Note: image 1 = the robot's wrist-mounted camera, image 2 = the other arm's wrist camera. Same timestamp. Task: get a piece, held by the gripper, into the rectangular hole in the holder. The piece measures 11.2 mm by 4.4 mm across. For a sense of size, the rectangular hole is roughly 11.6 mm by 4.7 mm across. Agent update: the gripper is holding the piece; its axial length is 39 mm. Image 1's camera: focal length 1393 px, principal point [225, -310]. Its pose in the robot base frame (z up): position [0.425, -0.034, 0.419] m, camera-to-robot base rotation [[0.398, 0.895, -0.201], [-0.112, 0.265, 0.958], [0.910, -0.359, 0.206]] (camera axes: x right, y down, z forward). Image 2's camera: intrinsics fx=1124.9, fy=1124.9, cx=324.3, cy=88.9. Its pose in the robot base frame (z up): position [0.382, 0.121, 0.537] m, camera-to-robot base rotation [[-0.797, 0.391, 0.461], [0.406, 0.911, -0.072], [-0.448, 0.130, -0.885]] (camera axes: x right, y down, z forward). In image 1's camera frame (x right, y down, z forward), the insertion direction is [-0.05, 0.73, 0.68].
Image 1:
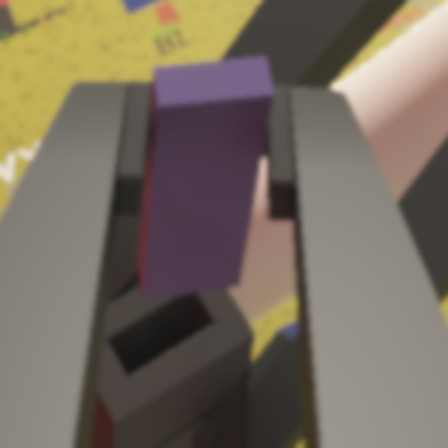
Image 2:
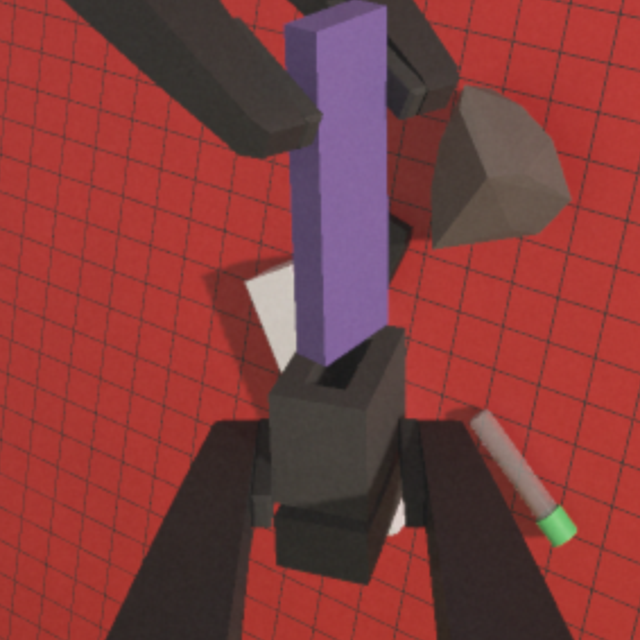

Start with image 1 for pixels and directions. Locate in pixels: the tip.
[188, 274]
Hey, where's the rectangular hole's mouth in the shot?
[160, 331]
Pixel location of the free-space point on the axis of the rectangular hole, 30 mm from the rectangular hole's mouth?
[166, 207]
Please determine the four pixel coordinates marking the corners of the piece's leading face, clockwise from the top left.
[137, 261], [233, 250], [239, 286], [142, 298]
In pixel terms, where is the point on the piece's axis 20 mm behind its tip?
[200, 183]
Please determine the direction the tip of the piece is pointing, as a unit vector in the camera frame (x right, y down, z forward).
[-0.08, 0.75, 0.65]
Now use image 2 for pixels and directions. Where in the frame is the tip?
[343, 337]
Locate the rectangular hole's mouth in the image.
[340, 359]
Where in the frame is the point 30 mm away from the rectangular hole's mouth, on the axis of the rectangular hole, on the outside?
[335, 129]
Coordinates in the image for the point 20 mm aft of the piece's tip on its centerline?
[339, 182]
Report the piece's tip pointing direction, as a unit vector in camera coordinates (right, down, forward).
[0.02, 0.93, 0.36]
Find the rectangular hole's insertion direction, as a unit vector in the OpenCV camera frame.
[0.02, 0.95, 0.32]
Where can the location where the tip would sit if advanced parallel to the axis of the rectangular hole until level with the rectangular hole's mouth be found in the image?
[343, 382]
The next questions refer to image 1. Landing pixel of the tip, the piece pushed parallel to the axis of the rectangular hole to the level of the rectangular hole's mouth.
[186, 297]
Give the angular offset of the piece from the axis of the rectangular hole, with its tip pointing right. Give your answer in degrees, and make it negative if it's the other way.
-1
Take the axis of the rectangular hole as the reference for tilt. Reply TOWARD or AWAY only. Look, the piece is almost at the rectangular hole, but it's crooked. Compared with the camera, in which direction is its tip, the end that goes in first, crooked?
TOWARD
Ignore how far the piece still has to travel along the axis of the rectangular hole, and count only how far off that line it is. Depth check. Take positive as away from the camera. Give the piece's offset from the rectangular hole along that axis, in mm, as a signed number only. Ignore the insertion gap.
+4.2
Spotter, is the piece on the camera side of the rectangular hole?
No
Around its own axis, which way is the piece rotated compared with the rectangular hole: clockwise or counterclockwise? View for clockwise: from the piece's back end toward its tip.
Clockwise
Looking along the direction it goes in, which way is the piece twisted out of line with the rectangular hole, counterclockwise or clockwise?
It's twisted 23° clockwise out of line.
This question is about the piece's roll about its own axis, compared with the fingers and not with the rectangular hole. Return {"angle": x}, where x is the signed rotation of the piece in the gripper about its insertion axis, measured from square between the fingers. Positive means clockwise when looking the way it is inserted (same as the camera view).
{"angle": -10}
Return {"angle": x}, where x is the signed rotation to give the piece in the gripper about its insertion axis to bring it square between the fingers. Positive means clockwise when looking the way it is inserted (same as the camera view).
{"angle": 10}
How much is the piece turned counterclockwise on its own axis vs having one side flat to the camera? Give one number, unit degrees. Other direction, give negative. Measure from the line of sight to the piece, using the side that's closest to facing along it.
15
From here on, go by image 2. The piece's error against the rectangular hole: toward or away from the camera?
Toward
